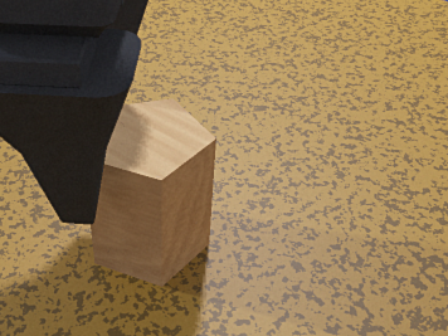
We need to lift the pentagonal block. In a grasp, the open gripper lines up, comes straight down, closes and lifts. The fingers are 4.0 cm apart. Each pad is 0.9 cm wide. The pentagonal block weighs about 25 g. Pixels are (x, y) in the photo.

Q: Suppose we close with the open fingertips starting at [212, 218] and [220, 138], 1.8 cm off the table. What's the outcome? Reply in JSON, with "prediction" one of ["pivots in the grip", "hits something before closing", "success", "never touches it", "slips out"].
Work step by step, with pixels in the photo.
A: Way in: a finger hits the pentagonal block at [198, 152].
Answer: {"prediction": "hits something before closing"}
